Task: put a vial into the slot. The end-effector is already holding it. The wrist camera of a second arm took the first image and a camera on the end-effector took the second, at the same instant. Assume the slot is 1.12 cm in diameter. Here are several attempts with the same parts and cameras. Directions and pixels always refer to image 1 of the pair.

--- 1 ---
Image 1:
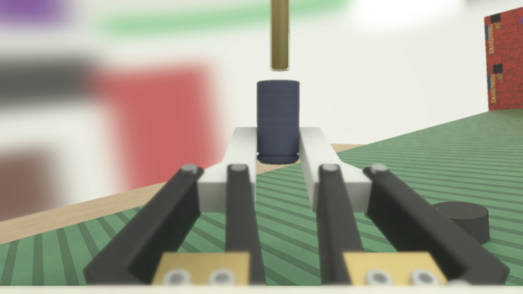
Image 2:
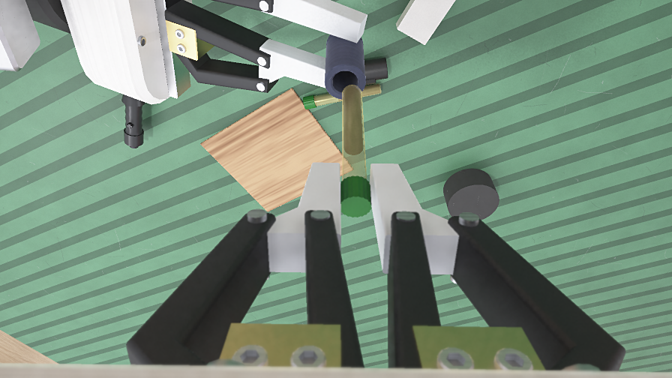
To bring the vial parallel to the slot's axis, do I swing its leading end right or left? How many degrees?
0°
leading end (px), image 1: (279, 70)
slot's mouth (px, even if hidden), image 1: (278, 81)
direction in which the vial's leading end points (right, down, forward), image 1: [0.00, 1.00, 0.09]
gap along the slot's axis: 5.1 mm

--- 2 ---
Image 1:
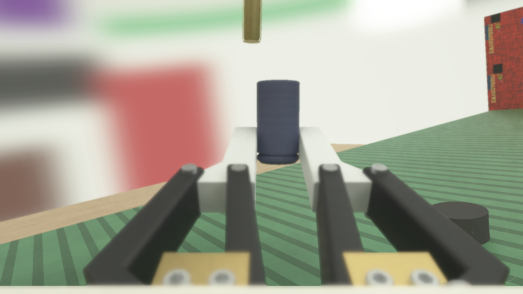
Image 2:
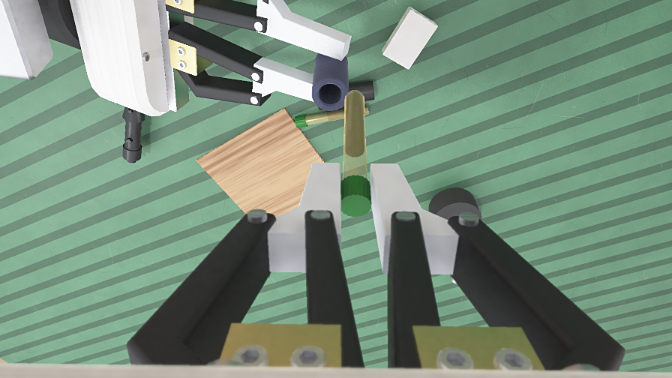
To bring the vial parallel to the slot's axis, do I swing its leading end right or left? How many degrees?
1° right
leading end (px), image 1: (251, 41)
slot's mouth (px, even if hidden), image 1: (278, 81)
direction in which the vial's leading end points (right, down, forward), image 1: [-0.02, 0.99, 0.11]
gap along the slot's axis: 18.2 mm

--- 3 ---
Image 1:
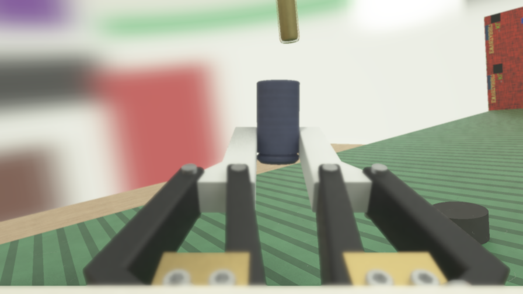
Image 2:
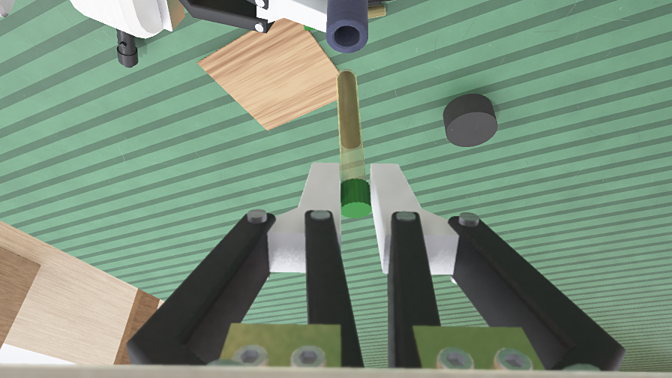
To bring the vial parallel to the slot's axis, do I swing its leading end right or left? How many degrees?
6° left
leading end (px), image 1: (289, 41)
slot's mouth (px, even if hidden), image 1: (278, 81)
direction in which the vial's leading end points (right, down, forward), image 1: [0.10, 0.99, 0.05]
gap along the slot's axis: 16.7 mm

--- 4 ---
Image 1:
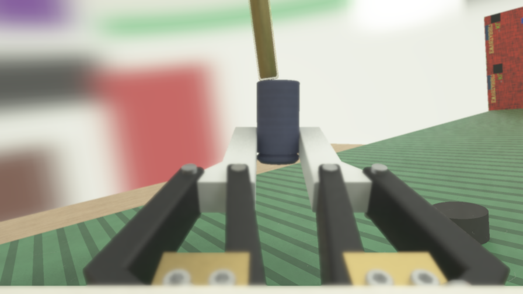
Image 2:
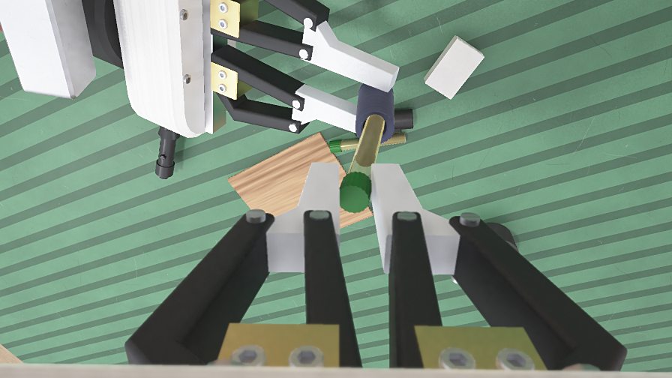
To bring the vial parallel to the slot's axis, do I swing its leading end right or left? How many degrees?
7° left
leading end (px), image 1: (268, 79)
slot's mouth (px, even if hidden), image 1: (278, 81)
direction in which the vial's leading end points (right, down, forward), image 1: [0.13, 0.97, 0.23]
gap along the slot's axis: 0.9 mm
